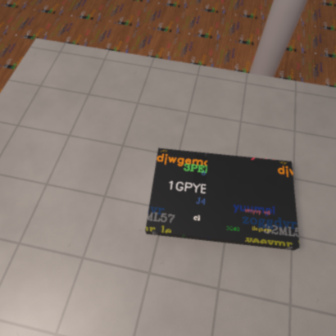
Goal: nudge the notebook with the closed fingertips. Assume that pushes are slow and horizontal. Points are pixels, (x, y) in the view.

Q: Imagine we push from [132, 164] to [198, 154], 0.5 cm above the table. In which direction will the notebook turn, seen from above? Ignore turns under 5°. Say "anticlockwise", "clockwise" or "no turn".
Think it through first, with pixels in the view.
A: In the view, it goes mostly right.
The center of mass is at [222, 196].
The push's line passes above the center of mass.
Pushing right, above the center of mass, turns it clockwise.
Answer: clockwise
